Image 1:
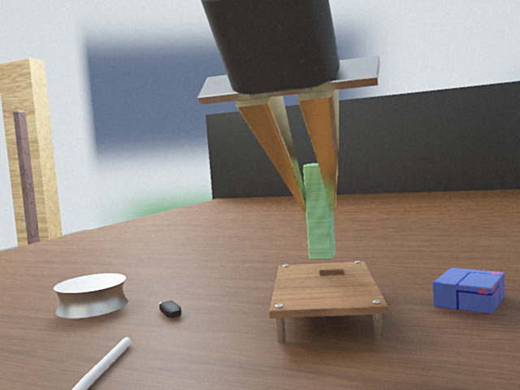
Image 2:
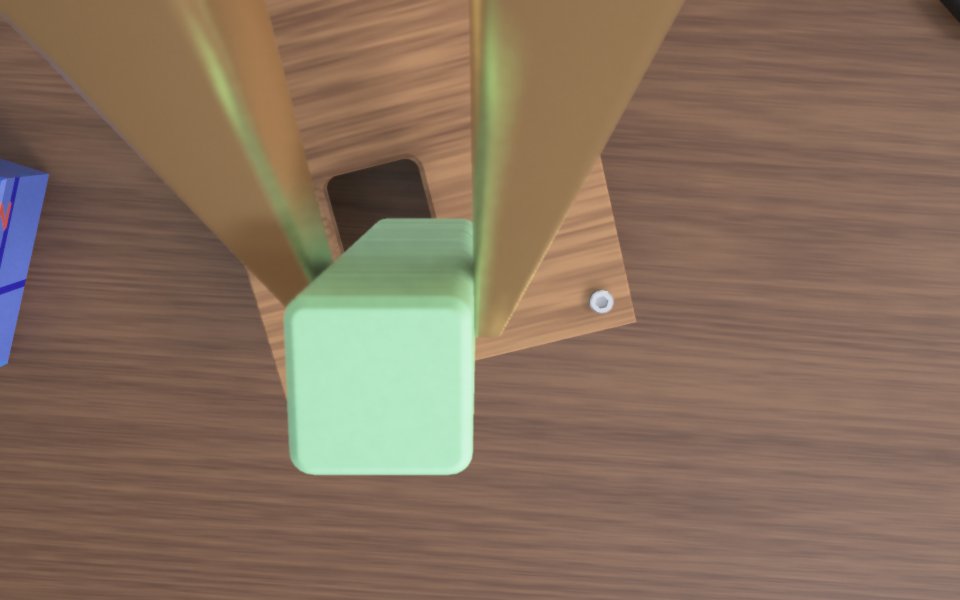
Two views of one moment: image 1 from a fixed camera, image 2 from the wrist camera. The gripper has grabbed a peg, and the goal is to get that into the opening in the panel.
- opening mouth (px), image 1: (332, 272)
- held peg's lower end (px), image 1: (322, 257)
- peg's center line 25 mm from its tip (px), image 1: (320, 224)
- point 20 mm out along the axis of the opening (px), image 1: (331, 245)
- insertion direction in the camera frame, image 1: [0.07, 0.99, 0.09]
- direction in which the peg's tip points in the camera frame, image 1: [0.07, 0.99, 0.09]
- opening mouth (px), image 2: (380, 216)
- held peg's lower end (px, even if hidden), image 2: (425, 268)
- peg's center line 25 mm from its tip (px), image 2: (414, 296)
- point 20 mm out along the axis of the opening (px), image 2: (365, 229)
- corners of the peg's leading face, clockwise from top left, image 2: (379, 224), (469, 224), (470, 312), (381, 312)
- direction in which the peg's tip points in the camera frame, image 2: [0.00, -0.20, 0.98]
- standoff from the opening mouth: 0.93 cm
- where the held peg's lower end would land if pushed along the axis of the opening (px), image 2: (428, 260)
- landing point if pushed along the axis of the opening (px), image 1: (323, 269)
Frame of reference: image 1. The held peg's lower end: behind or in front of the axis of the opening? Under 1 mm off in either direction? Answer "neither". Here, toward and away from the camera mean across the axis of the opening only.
behind
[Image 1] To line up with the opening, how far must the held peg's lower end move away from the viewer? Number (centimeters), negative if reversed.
-0.95
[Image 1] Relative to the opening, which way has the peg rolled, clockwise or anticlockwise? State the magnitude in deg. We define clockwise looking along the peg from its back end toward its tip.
13.9 degrees clockwise
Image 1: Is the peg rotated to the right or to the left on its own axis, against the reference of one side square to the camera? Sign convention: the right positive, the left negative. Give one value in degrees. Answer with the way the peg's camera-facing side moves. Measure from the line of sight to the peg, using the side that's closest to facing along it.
-12.5
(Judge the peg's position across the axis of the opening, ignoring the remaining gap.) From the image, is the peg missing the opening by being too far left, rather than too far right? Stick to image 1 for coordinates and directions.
Yes
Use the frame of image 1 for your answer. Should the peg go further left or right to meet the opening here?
right
